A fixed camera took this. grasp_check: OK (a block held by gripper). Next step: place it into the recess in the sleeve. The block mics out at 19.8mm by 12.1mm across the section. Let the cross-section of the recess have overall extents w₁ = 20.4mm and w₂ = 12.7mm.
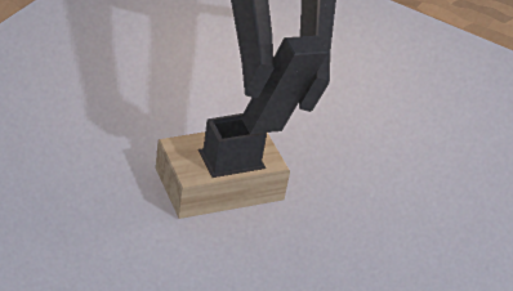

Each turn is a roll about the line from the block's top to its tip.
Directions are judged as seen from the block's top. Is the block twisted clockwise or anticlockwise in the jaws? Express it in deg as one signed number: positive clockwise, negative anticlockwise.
-24
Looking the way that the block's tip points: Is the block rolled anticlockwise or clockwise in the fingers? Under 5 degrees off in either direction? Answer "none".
Anticlockwise
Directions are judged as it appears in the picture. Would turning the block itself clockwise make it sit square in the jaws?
Yes
